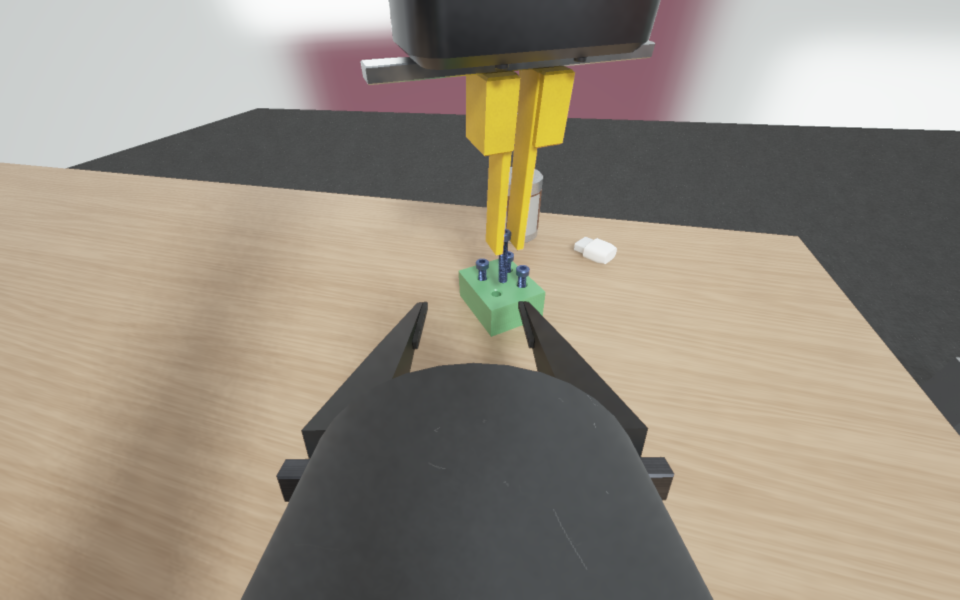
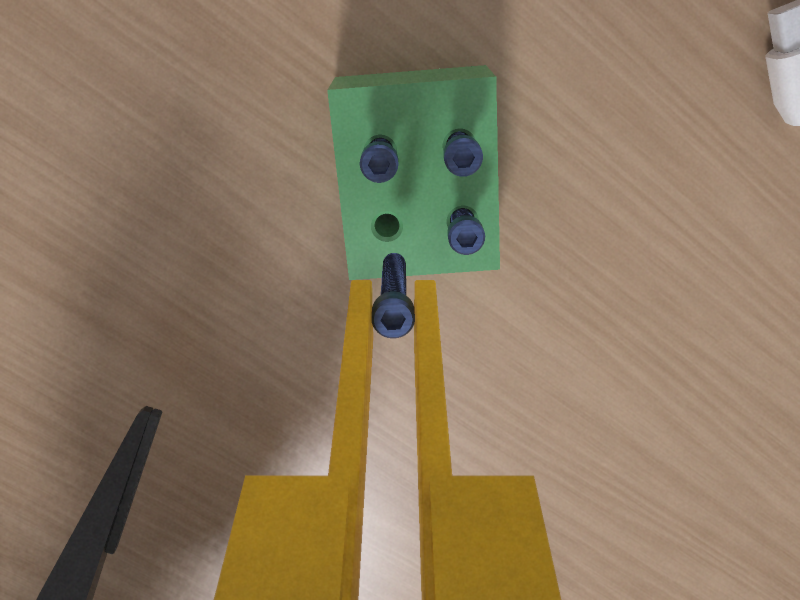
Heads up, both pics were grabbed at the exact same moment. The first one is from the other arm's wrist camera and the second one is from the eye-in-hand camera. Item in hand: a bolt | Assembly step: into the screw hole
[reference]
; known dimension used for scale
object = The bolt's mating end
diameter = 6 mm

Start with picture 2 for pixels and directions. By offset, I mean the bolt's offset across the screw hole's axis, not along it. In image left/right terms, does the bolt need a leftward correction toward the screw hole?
Yes
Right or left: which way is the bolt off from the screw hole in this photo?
It's off to the right.
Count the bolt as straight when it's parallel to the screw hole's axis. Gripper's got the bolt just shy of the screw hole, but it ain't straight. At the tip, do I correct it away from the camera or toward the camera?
Toward
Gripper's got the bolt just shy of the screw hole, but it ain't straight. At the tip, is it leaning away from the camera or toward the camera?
Away
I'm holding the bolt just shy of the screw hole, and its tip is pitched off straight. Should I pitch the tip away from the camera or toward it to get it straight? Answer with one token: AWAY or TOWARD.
TOWARD
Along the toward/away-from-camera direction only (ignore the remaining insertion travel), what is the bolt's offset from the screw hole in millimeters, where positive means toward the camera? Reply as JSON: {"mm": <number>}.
{"mm": -5.3}
